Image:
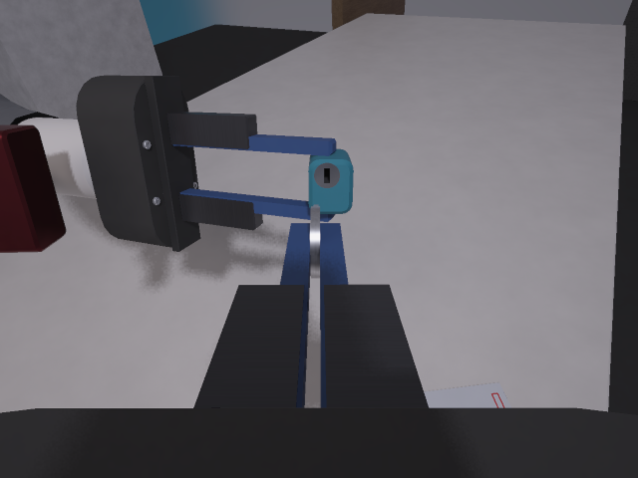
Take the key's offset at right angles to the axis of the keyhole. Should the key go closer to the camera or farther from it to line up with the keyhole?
Closer
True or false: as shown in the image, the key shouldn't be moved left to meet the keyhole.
True
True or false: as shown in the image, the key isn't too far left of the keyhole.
False
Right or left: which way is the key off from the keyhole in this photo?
It's off to the left.
